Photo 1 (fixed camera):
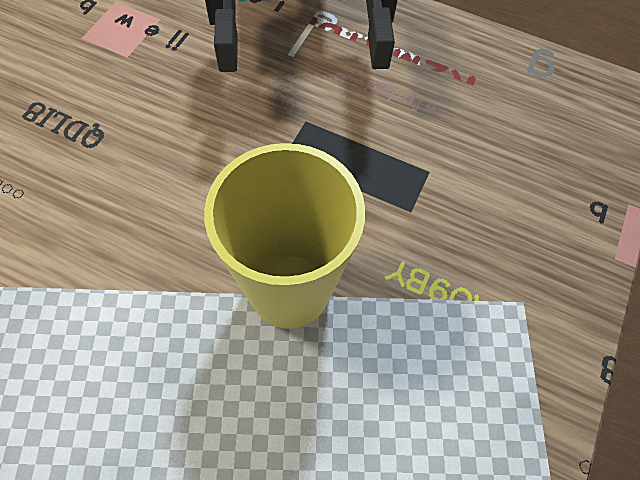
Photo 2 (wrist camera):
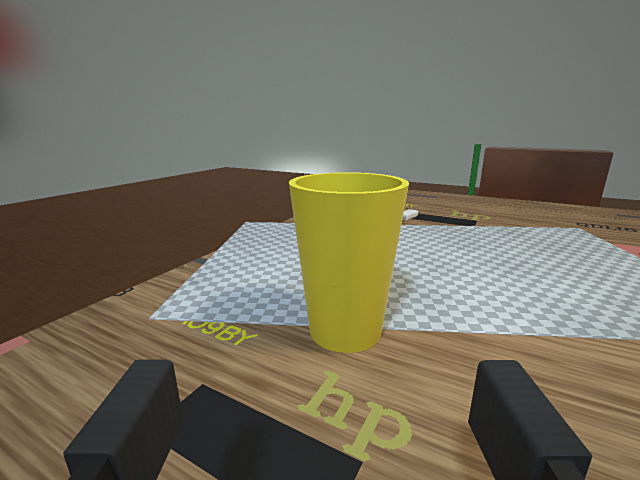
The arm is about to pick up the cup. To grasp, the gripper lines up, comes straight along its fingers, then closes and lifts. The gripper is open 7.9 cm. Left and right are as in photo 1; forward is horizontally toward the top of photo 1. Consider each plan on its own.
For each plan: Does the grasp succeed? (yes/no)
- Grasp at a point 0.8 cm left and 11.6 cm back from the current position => yes
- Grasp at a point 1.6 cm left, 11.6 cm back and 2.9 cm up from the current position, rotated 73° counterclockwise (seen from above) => yes
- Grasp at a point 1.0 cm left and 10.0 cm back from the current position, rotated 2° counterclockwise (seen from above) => no
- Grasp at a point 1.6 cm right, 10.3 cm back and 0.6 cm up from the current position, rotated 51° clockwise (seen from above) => no
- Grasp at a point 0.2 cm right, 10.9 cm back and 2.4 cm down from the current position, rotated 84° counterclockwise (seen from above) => yes
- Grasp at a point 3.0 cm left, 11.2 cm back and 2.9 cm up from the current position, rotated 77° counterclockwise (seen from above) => no
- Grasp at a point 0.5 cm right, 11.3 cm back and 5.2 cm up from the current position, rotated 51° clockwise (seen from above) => no
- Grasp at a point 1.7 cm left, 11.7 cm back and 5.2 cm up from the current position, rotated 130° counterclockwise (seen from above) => no
